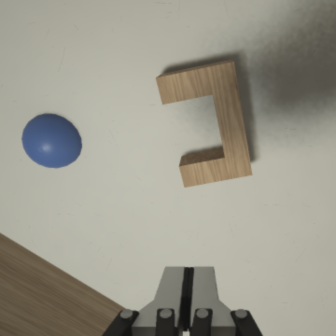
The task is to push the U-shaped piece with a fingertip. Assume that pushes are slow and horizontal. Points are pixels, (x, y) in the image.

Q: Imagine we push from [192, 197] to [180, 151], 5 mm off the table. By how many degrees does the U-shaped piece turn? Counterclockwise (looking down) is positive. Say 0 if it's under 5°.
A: -18
